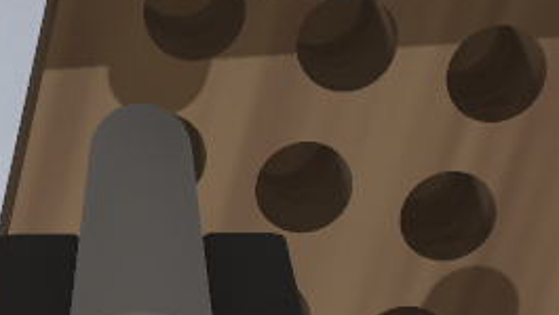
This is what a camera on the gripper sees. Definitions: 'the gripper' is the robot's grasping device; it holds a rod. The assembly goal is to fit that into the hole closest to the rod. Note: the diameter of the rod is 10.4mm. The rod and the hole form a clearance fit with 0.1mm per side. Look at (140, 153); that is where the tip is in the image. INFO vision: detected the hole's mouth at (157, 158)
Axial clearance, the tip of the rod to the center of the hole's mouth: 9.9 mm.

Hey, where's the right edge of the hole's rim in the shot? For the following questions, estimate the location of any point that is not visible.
(205, 148)

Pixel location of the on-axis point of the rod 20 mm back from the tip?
(140, 213)

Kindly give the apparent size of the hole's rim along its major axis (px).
99 px

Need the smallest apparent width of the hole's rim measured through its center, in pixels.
92 px

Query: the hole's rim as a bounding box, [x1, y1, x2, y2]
[108, 111, 206, 204]

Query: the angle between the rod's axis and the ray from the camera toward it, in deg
15°

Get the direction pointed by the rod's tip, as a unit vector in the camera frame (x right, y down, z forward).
[0.06, -0.35, 0.94]

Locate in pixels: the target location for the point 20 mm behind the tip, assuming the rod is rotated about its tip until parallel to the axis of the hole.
(155, 227)

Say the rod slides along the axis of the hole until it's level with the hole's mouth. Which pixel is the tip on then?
(134, 122)

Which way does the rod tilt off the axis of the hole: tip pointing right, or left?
Right

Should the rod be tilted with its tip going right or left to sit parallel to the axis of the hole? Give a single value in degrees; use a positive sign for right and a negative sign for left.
-3

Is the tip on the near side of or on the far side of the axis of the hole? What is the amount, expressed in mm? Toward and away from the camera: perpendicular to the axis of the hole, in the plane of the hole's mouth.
Near side, 4.5 mm

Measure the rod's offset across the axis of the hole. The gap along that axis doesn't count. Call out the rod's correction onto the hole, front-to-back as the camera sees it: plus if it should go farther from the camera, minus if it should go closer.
+4.5 mm

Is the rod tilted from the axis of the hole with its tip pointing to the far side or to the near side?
Far side
